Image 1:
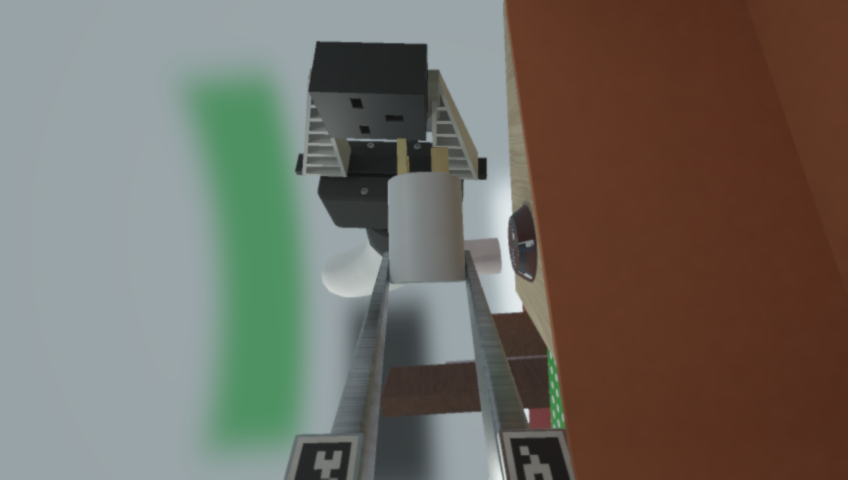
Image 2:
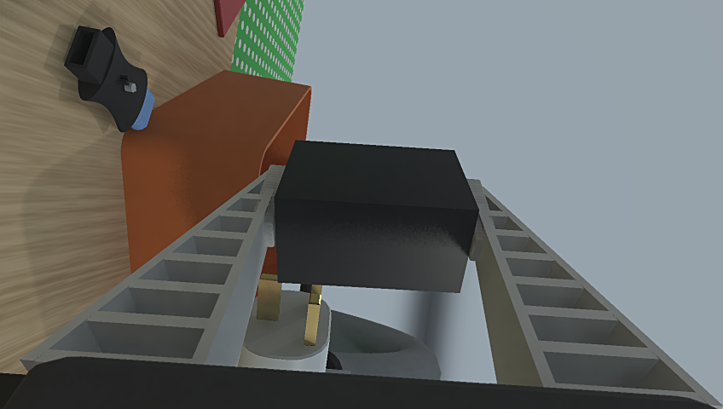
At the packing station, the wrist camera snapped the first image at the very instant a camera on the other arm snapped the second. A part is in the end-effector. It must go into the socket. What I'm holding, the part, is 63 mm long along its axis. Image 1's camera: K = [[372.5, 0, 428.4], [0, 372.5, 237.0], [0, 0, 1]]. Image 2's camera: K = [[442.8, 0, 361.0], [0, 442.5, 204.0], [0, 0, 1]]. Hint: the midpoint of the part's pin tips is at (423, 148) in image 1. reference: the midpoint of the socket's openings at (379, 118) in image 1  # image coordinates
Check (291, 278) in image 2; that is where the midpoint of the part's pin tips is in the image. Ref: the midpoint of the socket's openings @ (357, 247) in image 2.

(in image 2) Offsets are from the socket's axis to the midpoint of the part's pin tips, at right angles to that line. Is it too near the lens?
No
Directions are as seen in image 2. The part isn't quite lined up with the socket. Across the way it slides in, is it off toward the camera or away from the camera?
away
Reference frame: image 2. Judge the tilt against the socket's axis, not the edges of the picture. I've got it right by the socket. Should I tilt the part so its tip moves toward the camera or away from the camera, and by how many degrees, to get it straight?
Tip toward the camera, 10°
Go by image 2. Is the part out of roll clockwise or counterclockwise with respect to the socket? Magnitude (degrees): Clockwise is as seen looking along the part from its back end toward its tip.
Clockwise, 1°
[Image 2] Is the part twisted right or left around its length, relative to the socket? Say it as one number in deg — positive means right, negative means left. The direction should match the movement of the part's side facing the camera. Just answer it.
+1
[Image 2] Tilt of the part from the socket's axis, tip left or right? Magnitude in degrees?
Right, 5°
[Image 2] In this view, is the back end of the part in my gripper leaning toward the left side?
Yes
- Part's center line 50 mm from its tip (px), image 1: (426, 253)
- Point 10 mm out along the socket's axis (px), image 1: (378, 135)
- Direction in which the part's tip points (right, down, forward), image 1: [-0.03, -0.99, 0.13]
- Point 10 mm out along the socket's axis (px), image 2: (356, 270)
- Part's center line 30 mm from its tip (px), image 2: (285, 345)
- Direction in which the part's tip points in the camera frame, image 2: [0.14, -0.93, -0.35]
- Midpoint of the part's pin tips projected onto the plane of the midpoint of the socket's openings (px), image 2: (290, 233)
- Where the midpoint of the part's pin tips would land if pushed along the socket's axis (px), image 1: (425, 112)
